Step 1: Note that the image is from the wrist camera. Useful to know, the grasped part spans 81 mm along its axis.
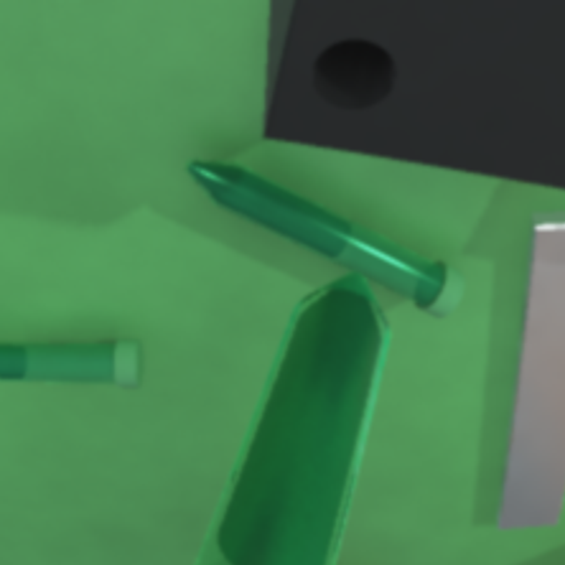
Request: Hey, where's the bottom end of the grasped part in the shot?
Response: (354, 281)

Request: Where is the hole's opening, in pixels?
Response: (354, 75)

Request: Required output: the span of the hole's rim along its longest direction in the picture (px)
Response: 85 px

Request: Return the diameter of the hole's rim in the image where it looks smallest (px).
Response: 70 px

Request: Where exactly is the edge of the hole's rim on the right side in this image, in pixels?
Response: (396, 72)

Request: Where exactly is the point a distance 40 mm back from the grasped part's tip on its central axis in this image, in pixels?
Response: (283, 510)

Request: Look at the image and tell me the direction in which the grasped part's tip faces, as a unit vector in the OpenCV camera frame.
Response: [0.21, -0.52, 0.83]

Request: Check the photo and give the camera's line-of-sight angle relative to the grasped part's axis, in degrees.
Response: 34°

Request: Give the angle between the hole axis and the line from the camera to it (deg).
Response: 34°

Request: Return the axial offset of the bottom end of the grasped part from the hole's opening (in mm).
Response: 42.5 mm

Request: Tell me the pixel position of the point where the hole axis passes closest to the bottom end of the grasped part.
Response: (367, 267)

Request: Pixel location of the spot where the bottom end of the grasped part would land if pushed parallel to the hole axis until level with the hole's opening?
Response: (344, 88)

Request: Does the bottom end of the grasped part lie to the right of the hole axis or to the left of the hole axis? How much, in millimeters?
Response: Left, 1.7 mm

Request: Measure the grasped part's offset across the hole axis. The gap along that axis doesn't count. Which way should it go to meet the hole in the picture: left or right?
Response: Right

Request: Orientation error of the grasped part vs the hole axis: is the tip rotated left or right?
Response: Right

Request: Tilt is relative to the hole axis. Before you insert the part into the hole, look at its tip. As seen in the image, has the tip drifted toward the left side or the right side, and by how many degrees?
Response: The right side, 11 degrees

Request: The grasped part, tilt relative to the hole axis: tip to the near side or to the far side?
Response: Far side

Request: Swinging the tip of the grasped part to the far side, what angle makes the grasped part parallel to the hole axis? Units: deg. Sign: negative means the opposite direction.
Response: -13

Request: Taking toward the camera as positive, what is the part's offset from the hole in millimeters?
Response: -2.4 mm

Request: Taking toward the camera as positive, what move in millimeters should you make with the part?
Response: 2.4 mm

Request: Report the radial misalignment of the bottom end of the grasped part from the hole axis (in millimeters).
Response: 2.9 mm
